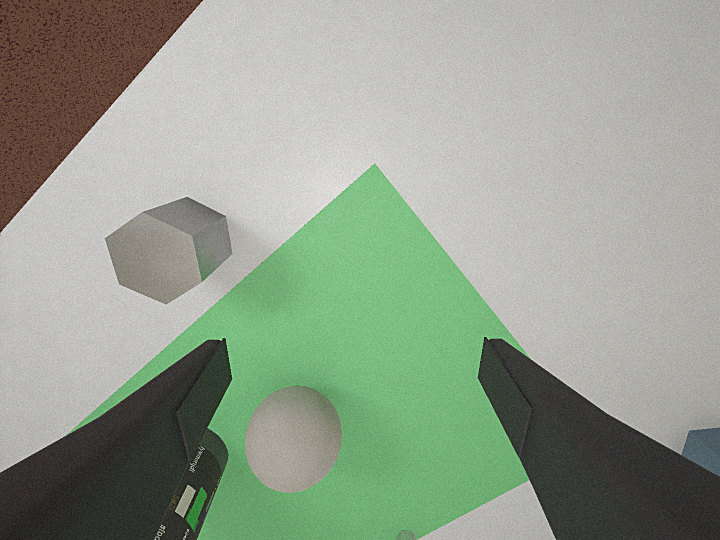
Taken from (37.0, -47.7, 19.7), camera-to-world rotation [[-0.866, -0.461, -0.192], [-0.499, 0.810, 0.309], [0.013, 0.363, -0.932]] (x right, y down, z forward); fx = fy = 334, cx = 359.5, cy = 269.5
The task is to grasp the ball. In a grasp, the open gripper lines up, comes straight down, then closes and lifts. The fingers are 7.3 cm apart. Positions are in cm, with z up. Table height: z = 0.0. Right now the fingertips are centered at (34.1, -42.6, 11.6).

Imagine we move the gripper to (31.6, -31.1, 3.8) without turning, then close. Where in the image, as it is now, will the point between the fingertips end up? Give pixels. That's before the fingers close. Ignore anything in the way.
(299, 431)

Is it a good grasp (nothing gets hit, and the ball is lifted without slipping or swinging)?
Yes.
